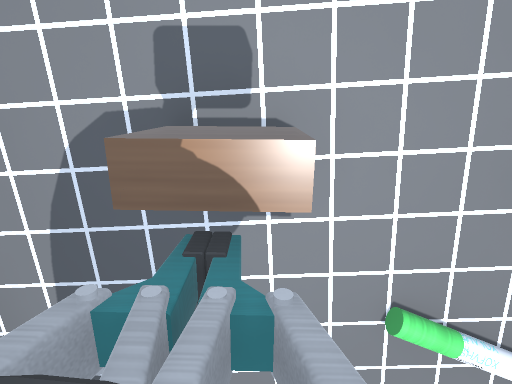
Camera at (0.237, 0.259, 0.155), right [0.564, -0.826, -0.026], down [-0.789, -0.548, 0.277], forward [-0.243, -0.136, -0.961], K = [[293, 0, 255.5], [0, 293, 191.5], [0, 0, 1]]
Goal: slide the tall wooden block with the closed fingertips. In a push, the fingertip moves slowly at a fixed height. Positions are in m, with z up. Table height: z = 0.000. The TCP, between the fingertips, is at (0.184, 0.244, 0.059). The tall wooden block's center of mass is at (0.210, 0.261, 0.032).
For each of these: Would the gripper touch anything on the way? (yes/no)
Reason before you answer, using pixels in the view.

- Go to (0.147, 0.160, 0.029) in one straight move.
Path of the gripper's tip: (213, 254) to (319, 359)
Height above the table: 0.059 m to 0.029 m
Nothing is in the way.
Answer: no
